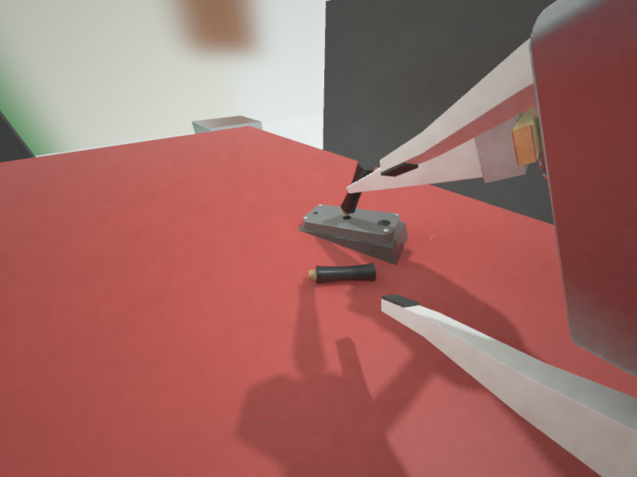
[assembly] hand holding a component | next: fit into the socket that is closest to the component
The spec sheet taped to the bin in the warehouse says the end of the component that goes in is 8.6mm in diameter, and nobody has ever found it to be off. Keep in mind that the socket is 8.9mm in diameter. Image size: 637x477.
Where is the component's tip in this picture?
(346, 212)
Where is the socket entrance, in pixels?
(347, 217)
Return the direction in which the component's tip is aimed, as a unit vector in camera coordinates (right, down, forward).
[-0.24, 0.63, 0.74]
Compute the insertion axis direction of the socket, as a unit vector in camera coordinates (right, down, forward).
[0.13, 0.83, 0.55]
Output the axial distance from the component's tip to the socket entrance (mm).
8 mm
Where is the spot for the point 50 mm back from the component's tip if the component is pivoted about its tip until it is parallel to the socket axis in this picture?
(342, 161)
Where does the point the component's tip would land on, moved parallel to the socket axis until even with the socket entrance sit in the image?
(346, 219)
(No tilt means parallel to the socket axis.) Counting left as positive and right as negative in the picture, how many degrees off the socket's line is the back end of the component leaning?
-21°
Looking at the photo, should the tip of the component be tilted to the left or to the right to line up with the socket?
To the right.
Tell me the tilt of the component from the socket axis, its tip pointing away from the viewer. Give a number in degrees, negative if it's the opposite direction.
16
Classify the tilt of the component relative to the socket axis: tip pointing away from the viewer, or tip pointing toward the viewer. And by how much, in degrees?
away, 16°
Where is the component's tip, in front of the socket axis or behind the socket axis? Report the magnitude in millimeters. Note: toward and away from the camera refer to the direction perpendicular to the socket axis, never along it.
Hard to tell from this view: somewhere between 5 mm in front and 5 mm behind. I'd look again from closer, or from another side.
